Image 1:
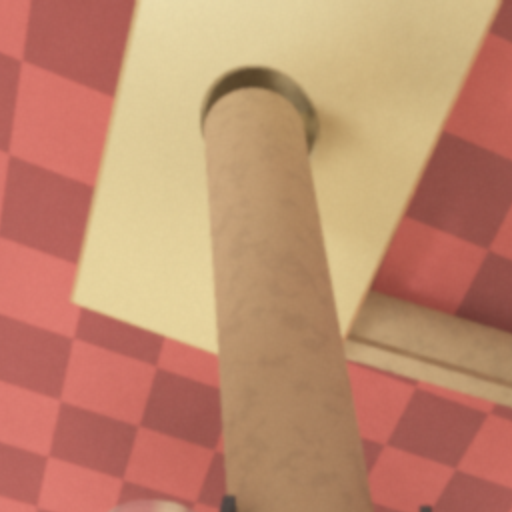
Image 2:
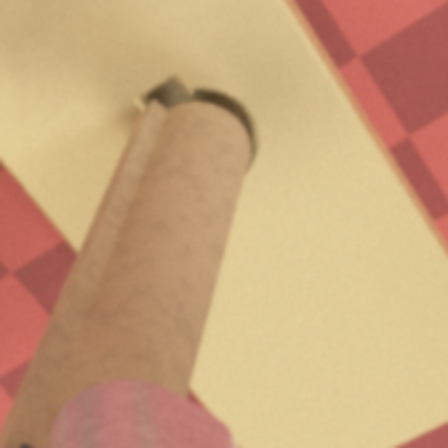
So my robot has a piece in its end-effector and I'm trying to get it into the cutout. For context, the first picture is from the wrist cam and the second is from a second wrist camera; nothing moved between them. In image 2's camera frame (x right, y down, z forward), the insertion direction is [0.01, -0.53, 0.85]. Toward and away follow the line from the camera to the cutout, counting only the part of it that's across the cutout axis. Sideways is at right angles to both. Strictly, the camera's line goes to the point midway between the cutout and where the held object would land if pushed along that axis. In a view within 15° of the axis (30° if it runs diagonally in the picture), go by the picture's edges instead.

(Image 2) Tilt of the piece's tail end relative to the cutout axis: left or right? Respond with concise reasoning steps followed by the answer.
Tip at (198, 148)
30 mm back along its center line: (151, 290)
If it were straight, that would be at (229, 279)
The difference has a component of 79.0 px left
At about 9.88 px/mm, that's 79.0 / 9.88 = 8.0 mm
Its tail end leans asin(8.0 / 30) = 15° that way, so its tip points right
Answer: Left
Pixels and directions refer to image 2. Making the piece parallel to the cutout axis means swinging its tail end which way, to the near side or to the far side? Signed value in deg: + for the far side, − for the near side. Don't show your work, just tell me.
0
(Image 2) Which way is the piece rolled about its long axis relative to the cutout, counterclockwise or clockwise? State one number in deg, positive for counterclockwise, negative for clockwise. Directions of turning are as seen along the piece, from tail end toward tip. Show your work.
Across its tip, its midline runs from (151, 113) to (245, 182)
Matched to the cutout, that would run from (167, 101) to (229, 193)
So it's rolled about 20° counterclockwise
Answer: +20
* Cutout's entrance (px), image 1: (260, 127)
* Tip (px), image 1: (254, 135)
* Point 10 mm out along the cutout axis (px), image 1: (248, 158)
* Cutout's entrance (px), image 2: (196, 144)
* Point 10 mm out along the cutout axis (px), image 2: (205, 182)
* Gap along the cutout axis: 1.9 mm
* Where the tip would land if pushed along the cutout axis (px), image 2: (197, 141)
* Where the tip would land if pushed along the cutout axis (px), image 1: (256, 129)
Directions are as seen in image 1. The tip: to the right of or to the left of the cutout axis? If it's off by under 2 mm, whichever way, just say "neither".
neither
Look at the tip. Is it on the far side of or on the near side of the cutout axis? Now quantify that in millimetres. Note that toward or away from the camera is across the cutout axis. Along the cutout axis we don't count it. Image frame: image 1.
Far side, 0.4 mm
